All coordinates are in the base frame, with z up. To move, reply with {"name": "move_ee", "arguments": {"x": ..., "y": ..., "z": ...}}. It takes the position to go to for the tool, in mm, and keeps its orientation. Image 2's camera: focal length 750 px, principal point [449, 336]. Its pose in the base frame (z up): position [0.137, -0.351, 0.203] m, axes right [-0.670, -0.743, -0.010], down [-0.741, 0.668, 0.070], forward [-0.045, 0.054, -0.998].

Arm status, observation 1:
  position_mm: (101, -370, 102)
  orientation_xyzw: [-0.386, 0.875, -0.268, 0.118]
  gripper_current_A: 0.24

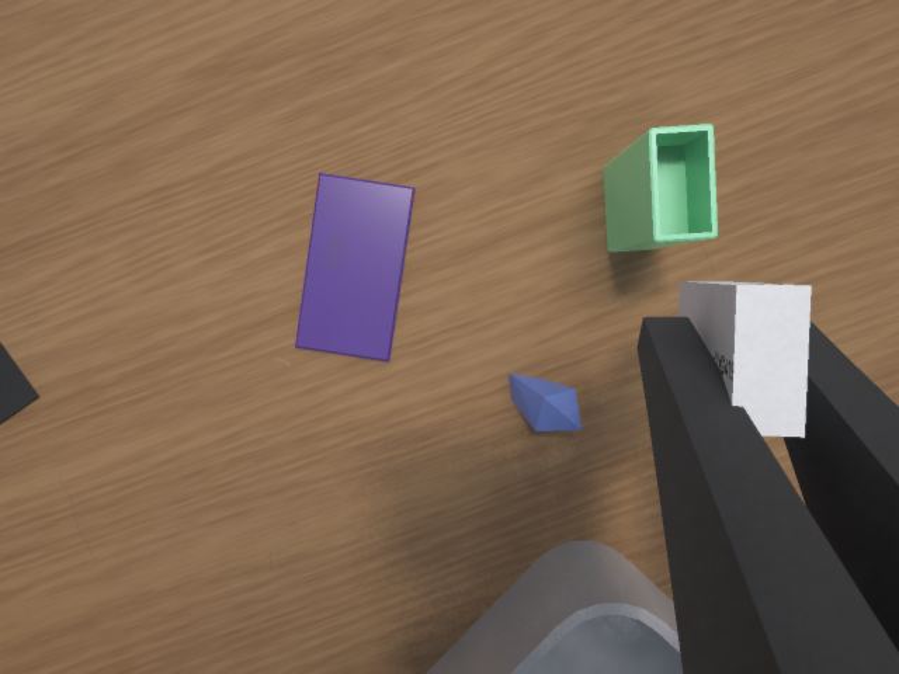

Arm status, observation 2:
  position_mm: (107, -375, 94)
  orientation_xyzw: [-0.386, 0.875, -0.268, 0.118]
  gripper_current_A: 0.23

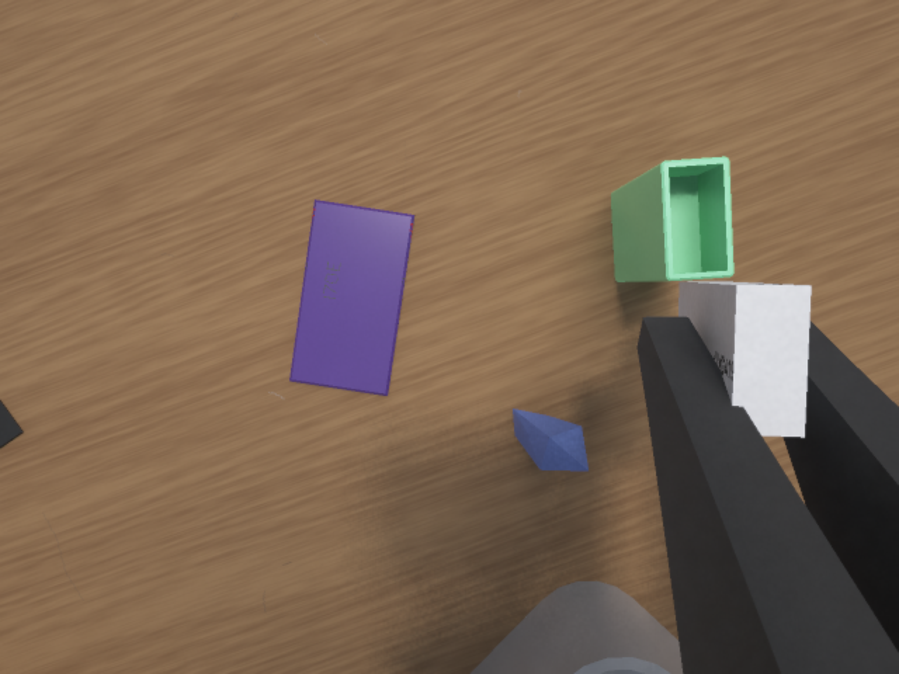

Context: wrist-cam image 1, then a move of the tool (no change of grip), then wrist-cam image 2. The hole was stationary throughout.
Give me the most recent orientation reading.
[-0.386, 0.875, -0.268, 0.118]
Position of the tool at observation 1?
(101, -370, 102)
